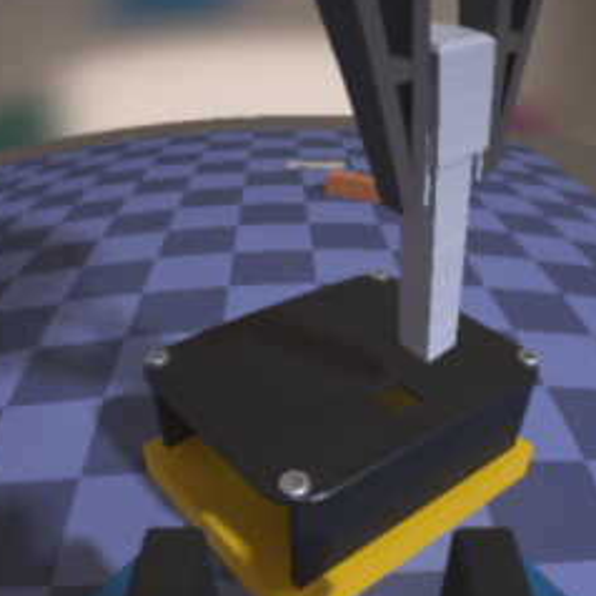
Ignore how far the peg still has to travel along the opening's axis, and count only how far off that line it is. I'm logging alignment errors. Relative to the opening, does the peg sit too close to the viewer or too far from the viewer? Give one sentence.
It sits too far from the viewer.
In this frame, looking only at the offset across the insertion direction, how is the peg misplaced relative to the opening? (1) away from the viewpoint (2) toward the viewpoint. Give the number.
1
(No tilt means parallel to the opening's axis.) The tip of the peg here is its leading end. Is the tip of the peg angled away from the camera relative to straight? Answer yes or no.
yes
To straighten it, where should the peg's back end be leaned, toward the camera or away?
It should be leaned away from the camera.
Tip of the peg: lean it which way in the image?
Left
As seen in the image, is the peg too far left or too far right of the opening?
Too far right
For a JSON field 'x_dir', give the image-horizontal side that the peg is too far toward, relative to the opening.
right
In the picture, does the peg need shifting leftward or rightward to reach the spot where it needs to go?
It needs shifting leftward.
